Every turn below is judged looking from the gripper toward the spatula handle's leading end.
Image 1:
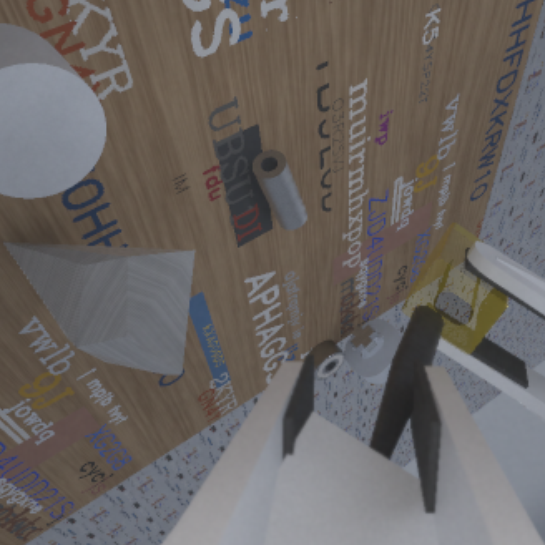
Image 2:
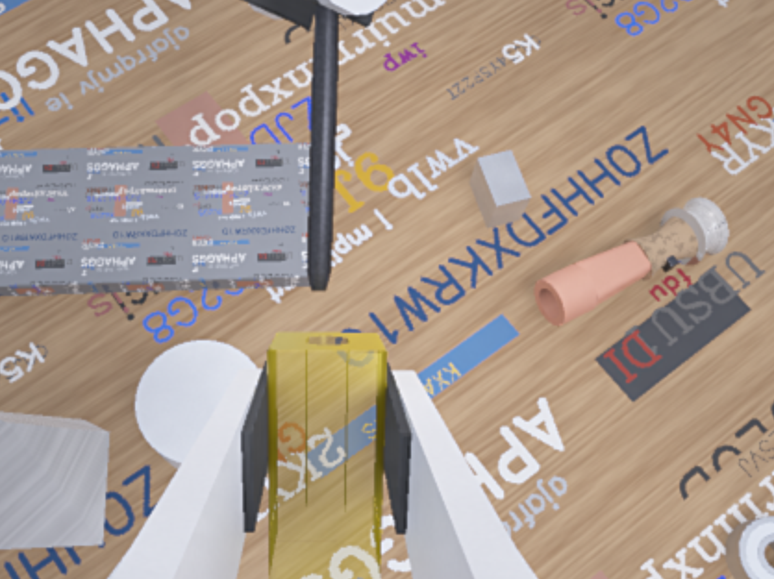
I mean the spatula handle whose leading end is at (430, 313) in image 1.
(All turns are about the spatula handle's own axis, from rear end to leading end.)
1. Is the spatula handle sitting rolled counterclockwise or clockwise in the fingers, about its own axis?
clockwise
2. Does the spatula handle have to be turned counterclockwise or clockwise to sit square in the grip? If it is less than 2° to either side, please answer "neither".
counterclockwise
